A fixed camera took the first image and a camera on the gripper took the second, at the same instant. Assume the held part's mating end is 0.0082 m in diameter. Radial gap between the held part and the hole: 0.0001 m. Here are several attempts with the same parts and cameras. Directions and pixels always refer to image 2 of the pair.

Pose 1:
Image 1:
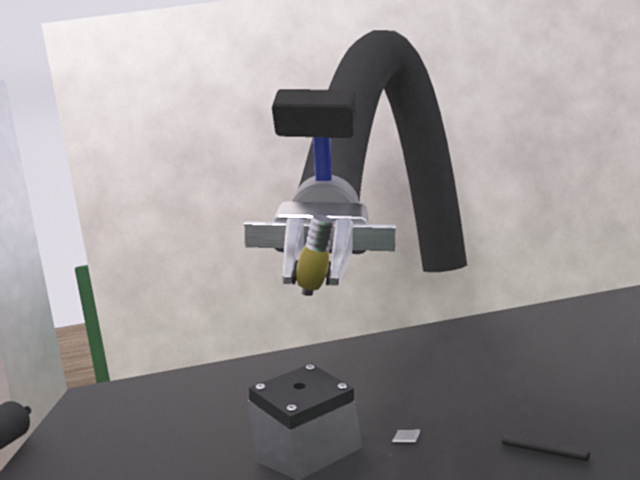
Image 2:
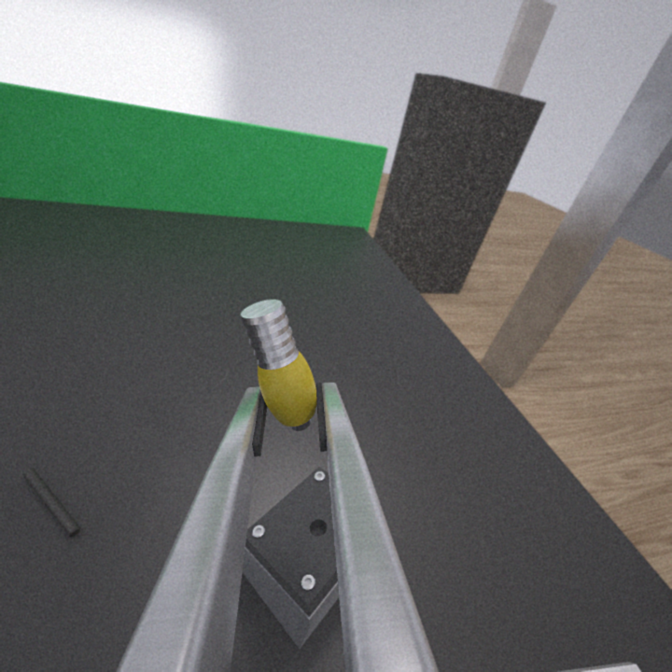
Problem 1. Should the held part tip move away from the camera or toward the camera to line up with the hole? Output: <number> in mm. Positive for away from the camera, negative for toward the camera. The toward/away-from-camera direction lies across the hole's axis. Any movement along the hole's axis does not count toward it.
0
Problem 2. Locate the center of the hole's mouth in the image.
(318, 527)
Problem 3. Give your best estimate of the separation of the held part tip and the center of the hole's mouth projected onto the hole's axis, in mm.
65 mm

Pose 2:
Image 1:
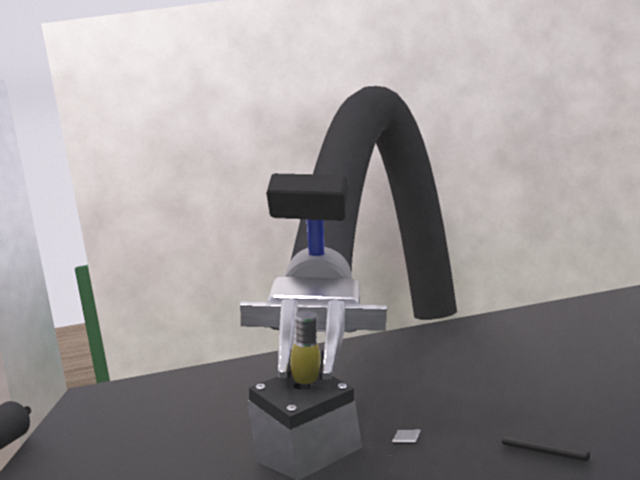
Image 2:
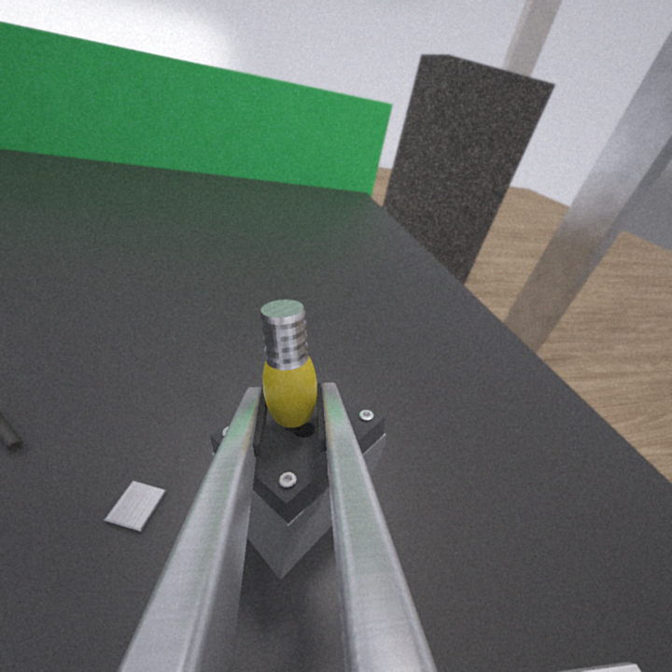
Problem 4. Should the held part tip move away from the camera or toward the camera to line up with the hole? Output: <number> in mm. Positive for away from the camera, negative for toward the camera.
-2
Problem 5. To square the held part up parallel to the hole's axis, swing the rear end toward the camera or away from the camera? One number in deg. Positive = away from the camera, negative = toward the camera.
2
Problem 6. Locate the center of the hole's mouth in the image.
(304, 429)
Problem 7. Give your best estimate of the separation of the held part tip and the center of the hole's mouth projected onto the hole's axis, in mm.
1 mm

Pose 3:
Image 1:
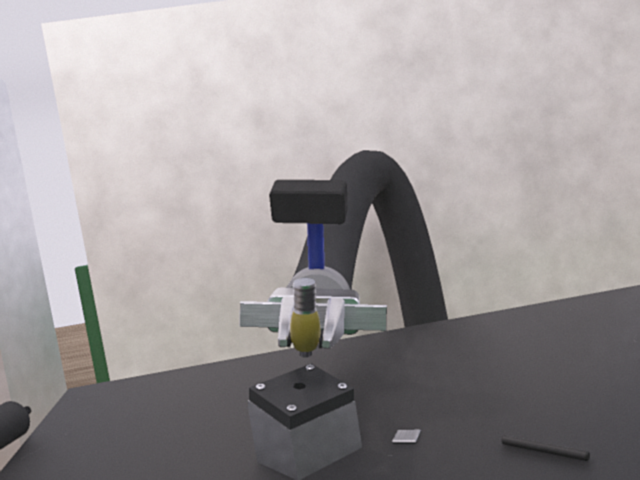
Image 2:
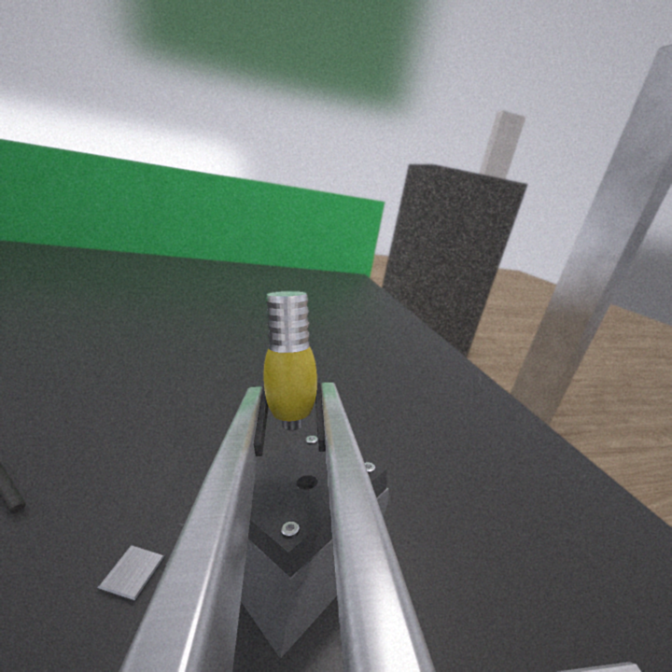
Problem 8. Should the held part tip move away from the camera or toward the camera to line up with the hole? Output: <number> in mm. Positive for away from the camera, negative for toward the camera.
-2
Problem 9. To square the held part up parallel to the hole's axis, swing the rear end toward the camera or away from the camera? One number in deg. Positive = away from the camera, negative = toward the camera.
0
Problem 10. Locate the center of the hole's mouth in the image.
(307, 482)
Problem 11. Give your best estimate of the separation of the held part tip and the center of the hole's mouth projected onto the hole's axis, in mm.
24 mm

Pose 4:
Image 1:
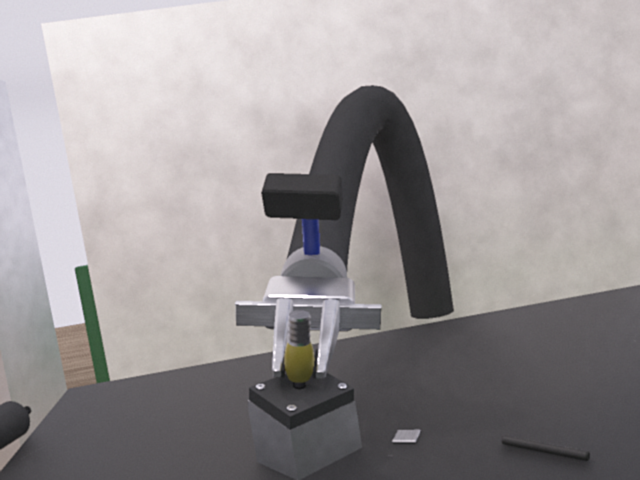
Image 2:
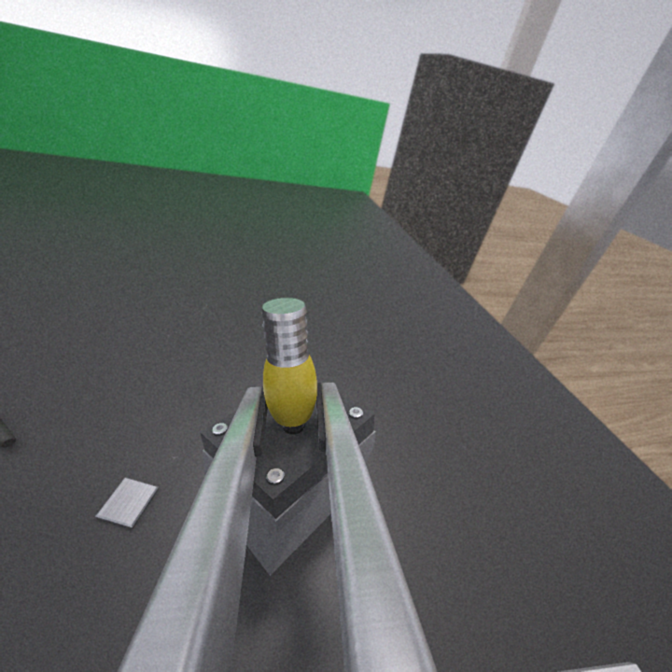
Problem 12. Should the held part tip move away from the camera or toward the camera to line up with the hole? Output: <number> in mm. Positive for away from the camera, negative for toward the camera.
0
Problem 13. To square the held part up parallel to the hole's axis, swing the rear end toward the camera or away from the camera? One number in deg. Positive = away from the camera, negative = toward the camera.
0
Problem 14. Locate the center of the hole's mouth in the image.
(293, 426)
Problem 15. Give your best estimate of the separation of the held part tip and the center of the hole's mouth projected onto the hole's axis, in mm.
1 mm

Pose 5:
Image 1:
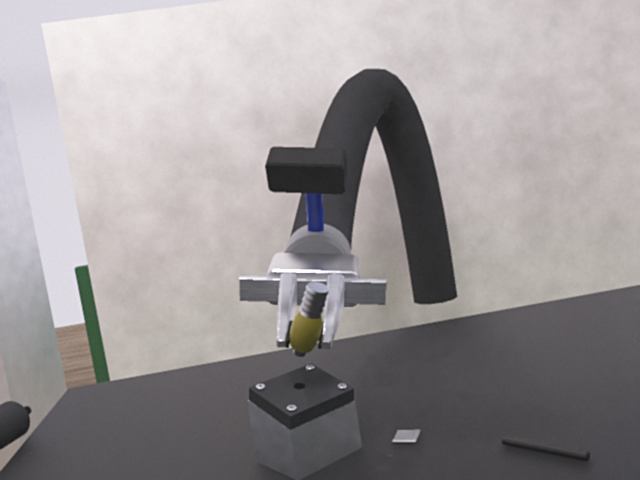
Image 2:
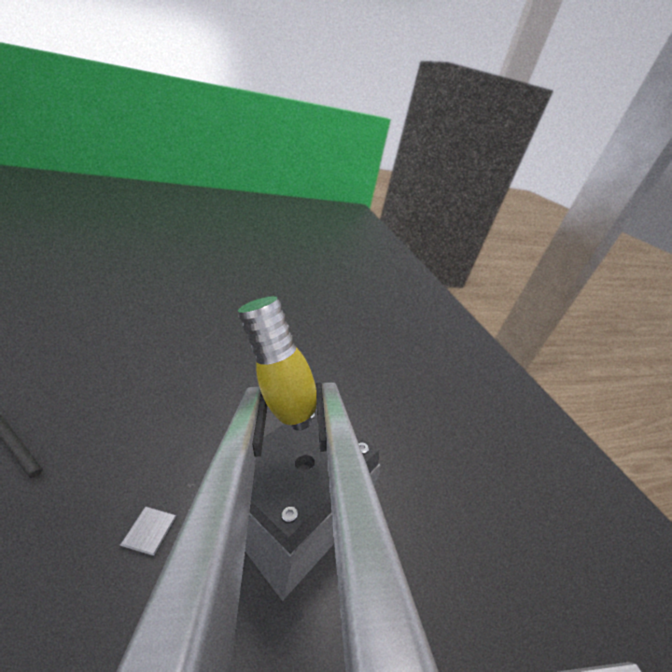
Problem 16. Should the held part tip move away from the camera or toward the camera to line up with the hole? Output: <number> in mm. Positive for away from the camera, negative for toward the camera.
2
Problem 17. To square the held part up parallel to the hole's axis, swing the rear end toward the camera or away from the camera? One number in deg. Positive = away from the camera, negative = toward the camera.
-6
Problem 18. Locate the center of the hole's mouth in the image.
(304, 462)
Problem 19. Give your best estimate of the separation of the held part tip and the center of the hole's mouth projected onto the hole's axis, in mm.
23 mm

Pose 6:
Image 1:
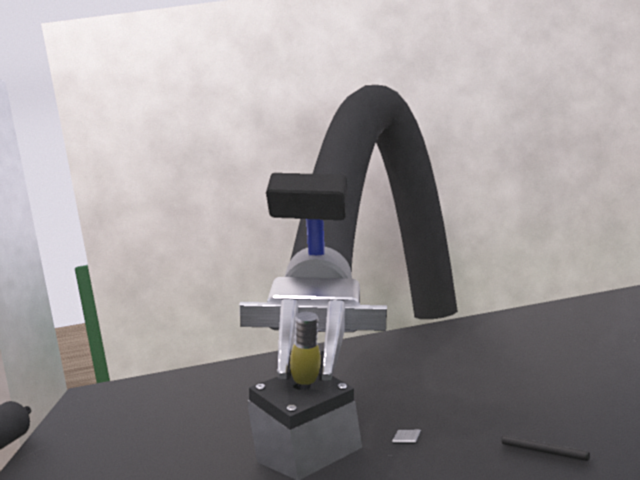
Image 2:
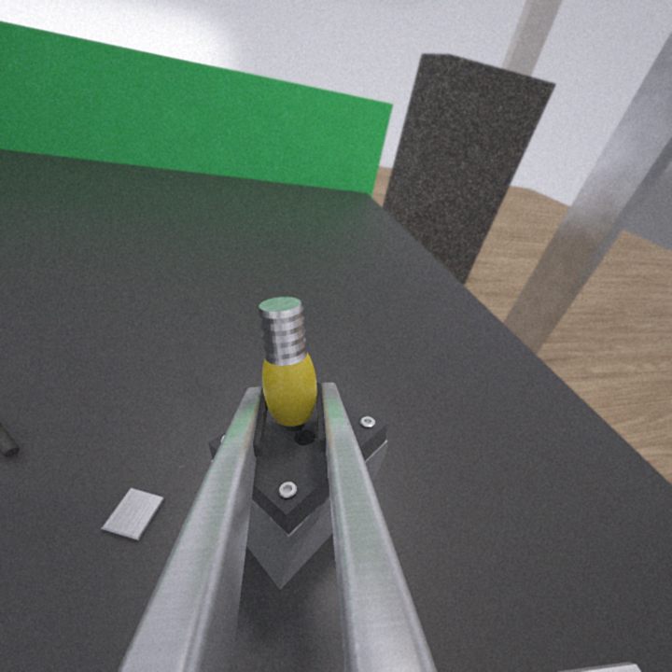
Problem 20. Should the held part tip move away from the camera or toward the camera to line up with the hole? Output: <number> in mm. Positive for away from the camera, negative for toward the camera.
-5
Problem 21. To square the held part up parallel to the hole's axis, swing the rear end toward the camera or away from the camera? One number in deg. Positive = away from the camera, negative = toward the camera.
-2
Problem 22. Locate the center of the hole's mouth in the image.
(304, 436)
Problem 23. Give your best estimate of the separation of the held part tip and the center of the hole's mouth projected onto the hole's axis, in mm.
2 mm
